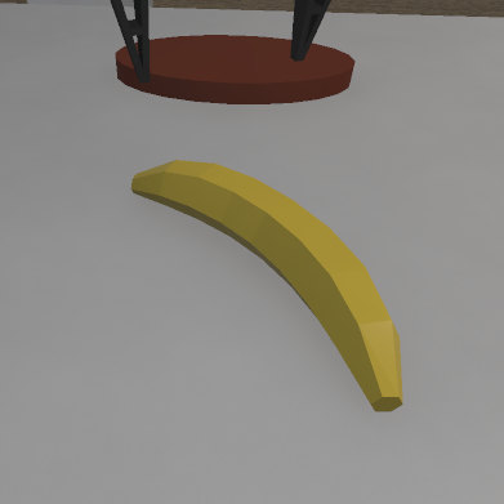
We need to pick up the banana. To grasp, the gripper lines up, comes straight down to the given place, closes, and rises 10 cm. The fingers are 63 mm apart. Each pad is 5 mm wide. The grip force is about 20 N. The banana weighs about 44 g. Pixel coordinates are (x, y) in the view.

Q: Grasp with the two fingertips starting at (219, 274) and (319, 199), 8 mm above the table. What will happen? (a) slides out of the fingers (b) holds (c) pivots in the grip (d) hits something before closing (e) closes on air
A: b
